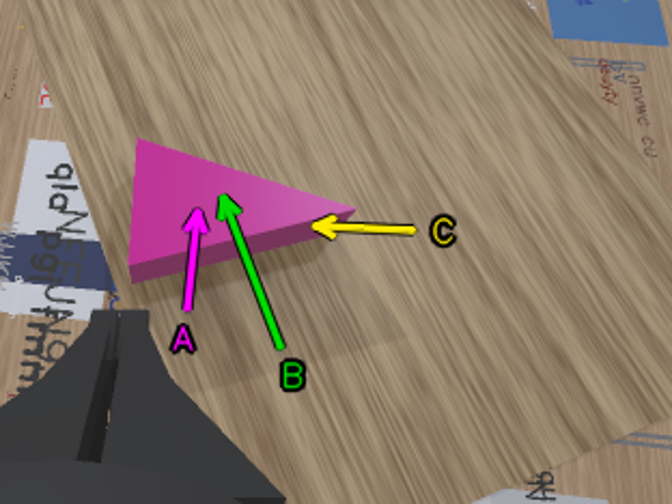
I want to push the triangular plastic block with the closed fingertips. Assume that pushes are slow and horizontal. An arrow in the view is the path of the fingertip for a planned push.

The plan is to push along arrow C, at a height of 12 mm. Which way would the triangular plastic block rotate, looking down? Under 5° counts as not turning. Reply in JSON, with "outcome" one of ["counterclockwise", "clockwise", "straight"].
{"outcome": "straight"}
